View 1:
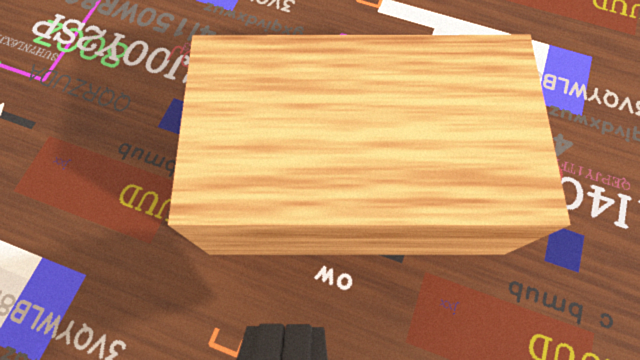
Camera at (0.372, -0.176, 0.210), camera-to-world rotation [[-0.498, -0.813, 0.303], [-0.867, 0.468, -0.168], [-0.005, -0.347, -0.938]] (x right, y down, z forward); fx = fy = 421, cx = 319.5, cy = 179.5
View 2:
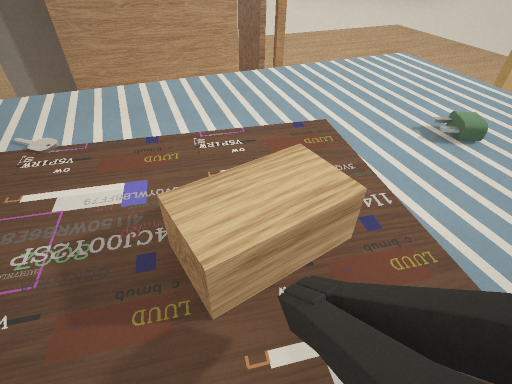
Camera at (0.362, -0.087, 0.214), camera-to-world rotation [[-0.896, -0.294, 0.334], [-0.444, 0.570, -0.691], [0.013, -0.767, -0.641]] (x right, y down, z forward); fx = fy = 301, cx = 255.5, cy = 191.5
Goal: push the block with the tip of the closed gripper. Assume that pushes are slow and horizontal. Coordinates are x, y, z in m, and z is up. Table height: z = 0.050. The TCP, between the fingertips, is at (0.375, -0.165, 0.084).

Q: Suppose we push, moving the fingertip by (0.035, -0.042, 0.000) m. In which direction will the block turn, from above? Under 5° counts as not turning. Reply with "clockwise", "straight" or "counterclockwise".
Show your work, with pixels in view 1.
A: The push goes from (286, 348) to (348, 176).
In view 1, it goes mostly up.
The center of mass is at (358, 152). Projected to the push's height, it's at (361, 139).
The push's line passes through the center of mass.
Pushing up, through the center of mass, slides it with almost no turn.
Answer: straight
